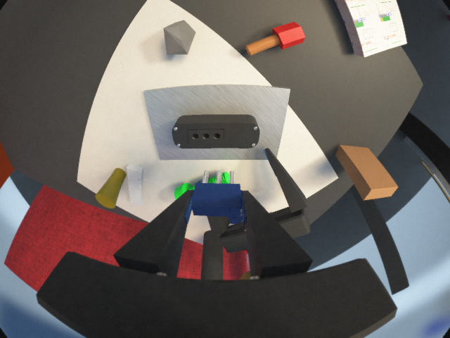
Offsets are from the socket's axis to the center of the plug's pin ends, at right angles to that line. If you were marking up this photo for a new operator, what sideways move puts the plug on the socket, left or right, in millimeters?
Left, 16.8 mm
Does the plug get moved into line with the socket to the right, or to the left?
left
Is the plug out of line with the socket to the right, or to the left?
right
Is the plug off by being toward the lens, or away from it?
Away from the lens, 10.4 mm.
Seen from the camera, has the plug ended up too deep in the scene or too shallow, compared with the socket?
Too deep
